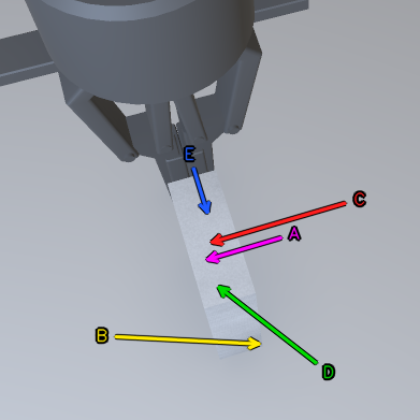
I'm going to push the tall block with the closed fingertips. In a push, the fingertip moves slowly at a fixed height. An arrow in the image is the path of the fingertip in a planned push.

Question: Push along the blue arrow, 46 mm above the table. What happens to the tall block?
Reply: It slides along with almost no turn.
